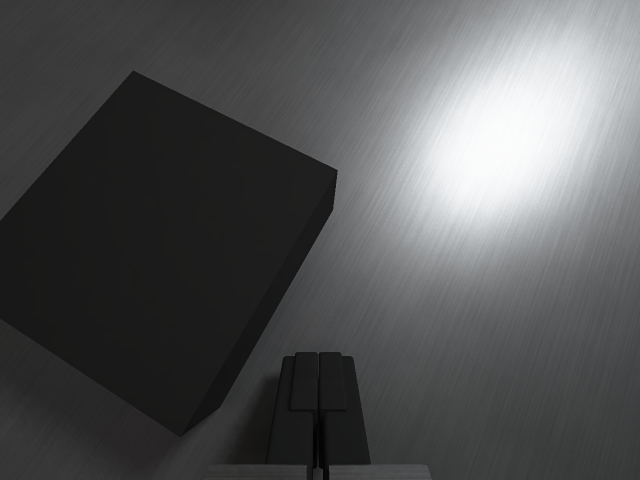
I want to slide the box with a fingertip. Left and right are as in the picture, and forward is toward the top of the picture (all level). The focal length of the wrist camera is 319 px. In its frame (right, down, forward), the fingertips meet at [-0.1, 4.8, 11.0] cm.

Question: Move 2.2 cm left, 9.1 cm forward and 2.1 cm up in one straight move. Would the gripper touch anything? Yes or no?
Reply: Yes
